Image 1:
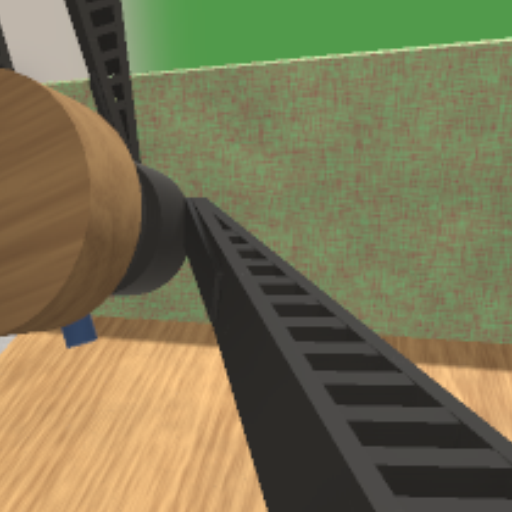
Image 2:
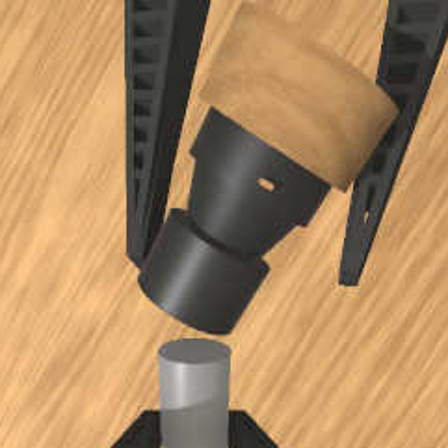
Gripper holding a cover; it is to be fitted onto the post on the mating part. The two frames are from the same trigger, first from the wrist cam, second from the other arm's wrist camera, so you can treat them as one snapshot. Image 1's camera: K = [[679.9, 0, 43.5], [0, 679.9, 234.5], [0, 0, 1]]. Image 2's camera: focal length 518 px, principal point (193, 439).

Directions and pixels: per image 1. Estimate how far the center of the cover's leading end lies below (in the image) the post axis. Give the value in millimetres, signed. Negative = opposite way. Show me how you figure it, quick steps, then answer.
Leading end at (129, 230), post at (96, 174)
Gap along the axis ≈ 7.5 mm
Pushed straight on, it lands at (126, 235)
Its miss has a component of 60.8 px down in the image
Scale that way ≈ 3.9 px/mm
Offset = 60.8 / 3.9 = 15.6 mm
So: 15.6
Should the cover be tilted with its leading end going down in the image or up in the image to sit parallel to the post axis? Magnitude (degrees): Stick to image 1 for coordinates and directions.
5° down
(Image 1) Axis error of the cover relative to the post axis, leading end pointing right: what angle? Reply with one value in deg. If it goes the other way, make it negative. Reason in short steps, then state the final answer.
Leading end at (129, 230)
50 mm back along its center line: (18, 210)
If it were straight, that would be at (159, 176)
The difference has a component of 140.4 px left
At about 5.89 px/mm, that's 140.4 / 5.89 = 23.8 mm
Its tail end leans asin(23.8 / 50) = 28° that way, so its leading end points right
So: 28
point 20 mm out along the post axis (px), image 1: (100, 151)
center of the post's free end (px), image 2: (194, 350)
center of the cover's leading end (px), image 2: (185, 304)
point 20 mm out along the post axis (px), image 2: (194, 273)
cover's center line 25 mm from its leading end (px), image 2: (230, 223)
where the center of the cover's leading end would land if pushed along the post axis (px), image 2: (185, 329)
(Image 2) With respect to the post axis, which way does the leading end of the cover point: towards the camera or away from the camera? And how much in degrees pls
4° away
